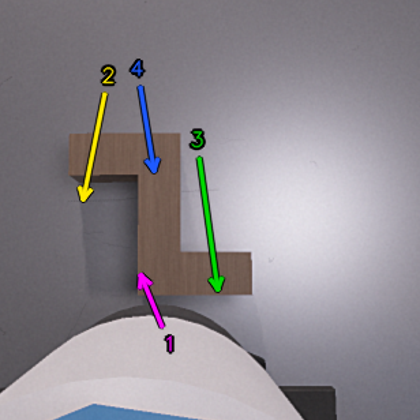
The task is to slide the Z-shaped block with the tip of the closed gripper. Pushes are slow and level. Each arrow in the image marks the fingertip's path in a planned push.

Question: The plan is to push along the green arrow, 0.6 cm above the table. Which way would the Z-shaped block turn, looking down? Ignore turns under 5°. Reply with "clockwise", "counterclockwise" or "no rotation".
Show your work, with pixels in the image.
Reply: The push goes from (199, 158) to (217, 289).
In the image, it goes mostly down.
The center of mass is at (160, 214).
The push's line passes right of the center of mass.
Pushing down, right of the center of mass, turns it clockwise.
Answer: clockwise
